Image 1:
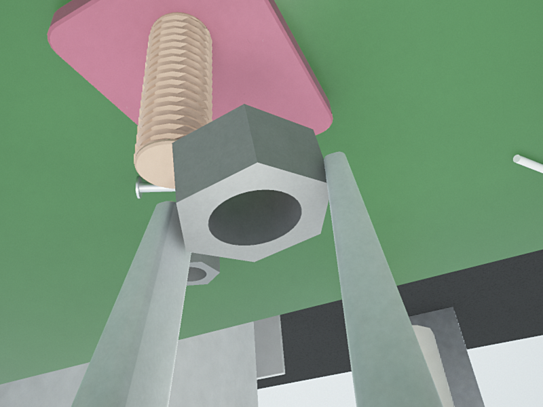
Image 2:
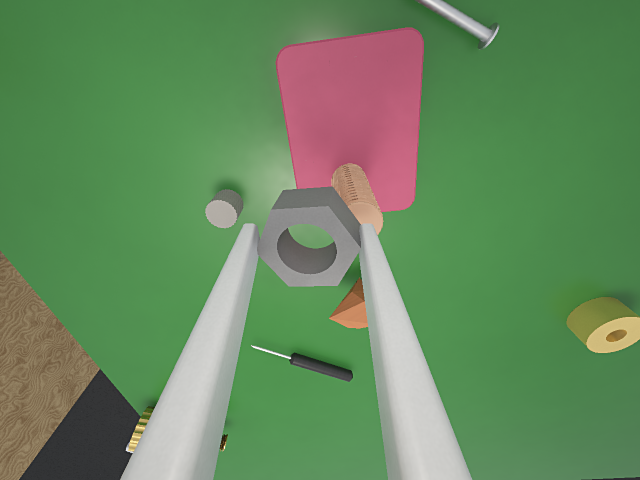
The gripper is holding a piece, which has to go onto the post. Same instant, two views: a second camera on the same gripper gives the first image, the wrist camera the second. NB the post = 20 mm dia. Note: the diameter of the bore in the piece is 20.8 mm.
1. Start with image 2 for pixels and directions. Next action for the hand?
Swing the piece's back end 7° right, pivoting on its leading end. Move the piece 18.5 mm right and 3.6 mm to the far side. Then slide it straight on.
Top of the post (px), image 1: (173, 168)
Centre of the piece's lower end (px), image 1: (244, 162)
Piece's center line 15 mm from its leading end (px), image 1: (254, 212)
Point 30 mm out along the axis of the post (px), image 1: (167, 276)
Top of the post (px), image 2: (359, 224)
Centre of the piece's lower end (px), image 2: (313, 226)
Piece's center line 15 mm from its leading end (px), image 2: (307, 247)
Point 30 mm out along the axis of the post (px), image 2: (371, 268)
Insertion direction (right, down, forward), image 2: [0.00, -0.52, 0.85]
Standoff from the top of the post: 4.1 mm
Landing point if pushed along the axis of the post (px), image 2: (313, 221)
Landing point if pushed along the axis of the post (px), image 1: (243, 150)
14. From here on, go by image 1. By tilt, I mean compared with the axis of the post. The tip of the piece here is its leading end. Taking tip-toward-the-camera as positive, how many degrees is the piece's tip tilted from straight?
-4 degrees
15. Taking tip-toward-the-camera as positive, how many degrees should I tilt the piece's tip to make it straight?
4 degrees
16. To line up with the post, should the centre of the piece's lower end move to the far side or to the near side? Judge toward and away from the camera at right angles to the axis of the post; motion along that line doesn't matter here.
Far side
